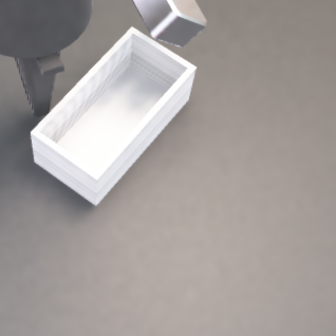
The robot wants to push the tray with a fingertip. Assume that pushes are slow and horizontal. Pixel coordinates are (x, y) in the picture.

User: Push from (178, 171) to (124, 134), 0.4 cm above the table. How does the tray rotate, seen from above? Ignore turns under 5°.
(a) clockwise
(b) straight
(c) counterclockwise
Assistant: b
